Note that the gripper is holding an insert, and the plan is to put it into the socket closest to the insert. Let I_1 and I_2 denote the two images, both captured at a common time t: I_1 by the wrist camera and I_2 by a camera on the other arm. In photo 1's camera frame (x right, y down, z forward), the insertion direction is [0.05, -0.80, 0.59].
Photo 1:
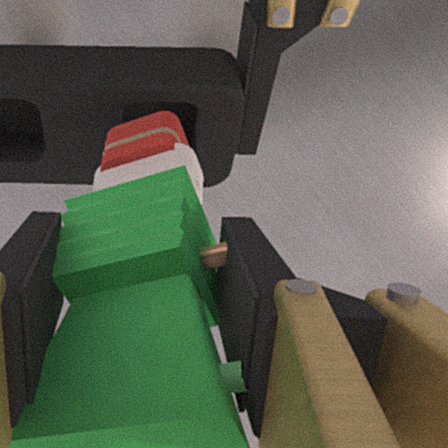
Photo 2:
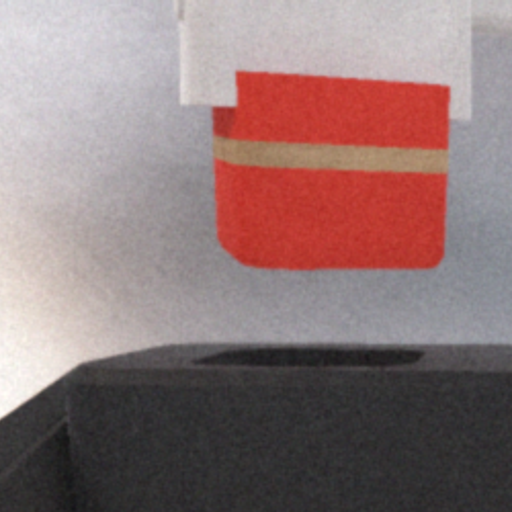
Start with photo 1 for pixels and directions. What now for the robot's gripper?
Tilt the insert's rear end 3° right and 8° farther from the camera, pivoting on its tip. Twist it 23° clockwise, as seen from its rear end. Shift the insert 2 mm right and 4 mm farther from the camera. Then push it straight in.
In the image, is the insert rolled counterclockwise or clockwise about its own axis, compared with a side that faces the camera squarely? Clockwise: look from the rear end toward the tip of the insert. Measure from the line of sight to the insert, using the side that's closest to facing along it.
Counterclockwise
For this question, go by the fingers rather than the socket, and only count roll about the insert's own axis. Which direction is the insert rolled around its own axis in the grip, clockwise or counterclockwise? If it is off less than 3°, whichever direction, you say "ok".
Counterclockwise
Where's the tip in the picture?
(151, 148)
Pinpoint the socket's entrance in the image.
(159, 135)
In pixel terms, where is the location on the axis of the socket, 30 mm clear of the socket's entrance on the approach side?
(159, 207)
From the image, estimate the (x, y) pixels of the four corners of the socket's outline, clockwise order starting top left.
(119, 101), (203, 102), (195, 165), (120, 164)
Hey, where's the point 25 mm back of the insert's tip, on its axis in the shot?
(145, 202)
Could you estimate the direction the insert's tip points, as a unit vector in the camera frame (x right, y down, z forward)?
[0.10, -0.71, 0.69]
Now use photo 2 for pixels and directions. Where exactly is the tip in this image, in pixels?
(327, 256)
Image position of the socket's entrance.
(314, 356)
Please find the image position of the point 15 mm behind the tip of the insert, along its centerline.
(327, 106)
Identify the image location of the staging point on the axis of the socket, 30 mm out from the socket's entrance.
(306, 76)
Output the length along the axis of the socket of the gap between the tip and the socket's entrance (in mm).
11
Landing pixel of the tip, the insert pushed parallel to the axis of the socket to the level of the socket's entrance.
(330, 360)
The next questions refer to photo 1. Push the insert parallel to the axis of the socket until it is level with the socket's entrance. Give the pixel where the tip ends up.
(151, 123)
